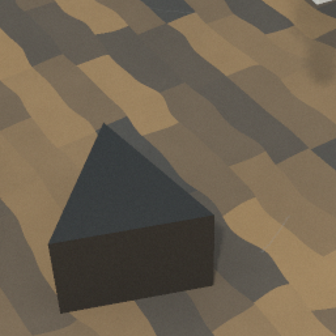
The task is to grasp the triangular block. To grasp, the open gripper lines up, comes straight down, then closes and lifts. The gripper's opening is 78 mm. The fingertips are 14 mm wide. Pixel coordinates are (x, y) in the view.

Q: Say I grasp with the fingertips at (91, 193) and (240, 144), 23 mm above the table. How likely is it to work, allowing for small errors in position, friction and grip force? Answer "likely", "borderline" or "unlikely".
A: unlikely
